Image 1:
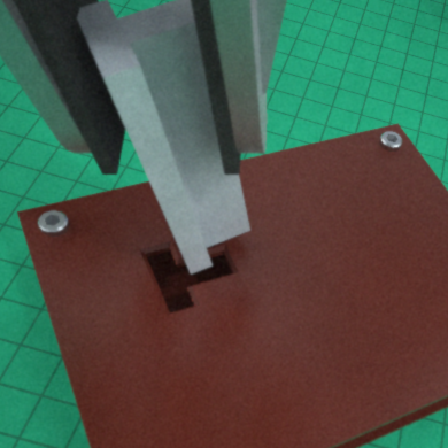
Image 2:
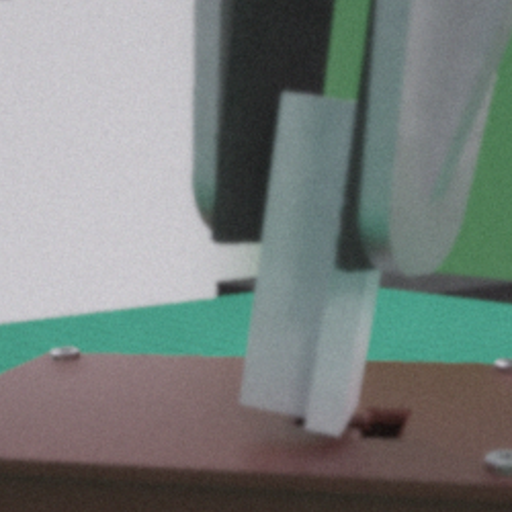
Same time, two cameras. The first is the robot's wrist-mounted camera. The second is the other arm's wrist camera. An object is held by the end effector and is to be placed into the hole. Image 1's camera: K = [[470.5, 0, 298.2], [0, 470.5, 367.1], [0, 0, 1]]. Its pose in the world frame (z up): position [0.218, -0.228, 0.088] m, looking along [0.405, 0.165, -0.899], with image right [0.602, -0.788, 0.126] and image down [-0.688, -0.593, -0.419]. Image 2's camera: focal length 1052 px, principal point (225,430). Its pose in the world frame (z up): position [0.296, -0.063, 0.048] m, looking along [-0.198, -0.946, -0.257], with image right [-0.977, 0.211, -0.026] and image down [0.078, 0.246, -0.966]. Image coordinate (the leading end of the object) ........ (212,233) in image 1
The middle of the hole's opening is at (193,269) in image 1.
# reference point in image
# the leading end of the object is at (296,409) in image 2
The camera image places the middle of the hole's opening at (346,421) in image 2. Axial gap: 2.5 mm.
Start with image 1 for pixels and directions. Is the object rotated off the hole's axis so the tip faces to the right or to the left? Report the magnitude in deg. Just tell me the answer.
Right, 10°

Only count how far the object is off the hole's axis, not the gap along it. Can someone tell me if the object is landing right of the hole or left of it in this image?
It's landing right of it.

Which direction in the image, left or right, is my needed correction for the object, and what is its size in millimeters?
Left, 4.1 mm

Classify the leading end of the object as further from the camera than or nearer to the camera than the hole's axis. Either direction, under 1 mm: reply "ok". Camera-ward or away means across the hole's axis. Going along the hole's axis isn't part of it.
Further
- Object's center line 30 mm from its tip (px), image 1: (163,82)
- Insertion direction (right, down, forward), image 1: [-0.13, 0.42, 0.90]
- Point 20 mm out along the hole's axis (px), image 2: (347,264)
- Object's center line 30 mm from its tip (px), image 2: (334,165)
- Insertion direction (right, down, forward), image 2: [0.03, 0.97, 0.26]
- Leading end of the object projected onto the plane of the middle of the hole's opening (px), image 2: (296,428)
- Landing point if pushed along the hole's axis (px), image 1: (212,242)

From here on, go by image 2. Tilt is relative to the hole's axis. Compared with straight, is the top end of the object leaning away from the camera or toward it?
Toward

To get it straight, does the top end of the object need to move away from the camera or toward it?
Away
